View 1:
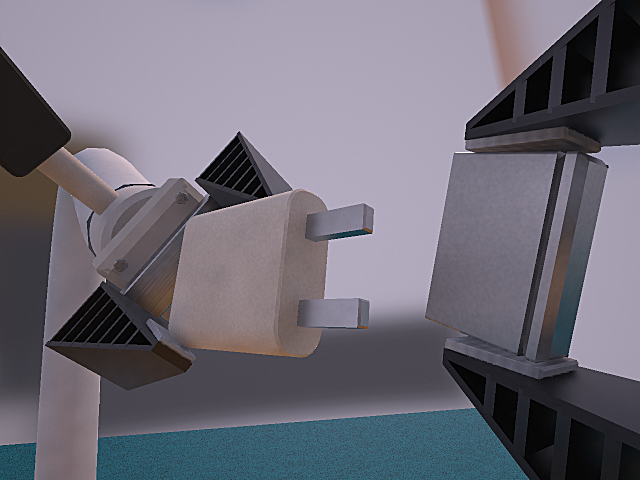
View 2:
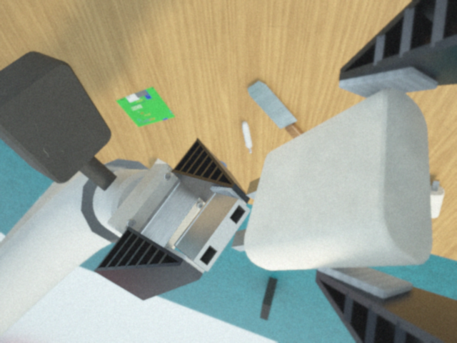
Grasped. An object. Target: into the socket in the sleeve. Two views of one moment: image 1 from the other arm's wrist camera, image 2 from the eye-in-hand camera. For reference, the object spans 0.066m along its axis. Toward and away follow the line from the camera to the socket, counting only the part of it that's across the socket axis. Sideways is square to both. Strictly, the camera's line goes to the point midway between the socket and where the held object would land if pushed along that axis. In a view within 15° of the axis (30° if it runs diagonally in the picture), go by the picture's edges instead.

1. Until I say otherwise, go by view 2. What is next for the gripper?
Swing the object's tail end 20 deg down in the image and 10 deg away from the camera, pivoting on its leading end. Roll it 11 deg clockwise, as seen from its tail end. Move the object 11 mm down in the image and 5 mm away from the camera. Then push it straight in.
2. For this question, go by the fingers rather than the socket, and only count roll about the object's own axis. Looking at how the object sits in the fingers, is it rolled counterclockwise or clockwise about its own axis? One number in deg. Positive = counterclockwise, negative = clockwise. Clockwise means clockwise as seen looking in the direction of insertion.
-24
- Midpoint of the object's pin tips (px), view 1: (367, 264)
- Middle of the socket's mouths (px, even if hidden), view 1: (453, 238)
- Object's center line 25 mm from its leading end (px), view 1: (288, 271)
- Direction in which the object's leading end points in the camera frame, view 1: [0.76, -0.11, -0.64]
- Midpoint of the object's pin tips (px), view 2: (244, 215)
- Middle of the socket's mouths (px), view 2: (223, 234)
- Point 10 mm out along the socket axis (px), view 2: (235, 240)
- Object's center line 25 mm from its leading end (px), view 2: (286, 202)
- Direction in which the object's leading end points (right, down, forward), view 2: [-0.50, 0.29, 0.81]
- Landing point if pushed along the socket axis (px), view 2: (224, 207)
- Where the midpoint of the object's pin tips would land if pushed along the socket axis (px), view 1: (419, 281)
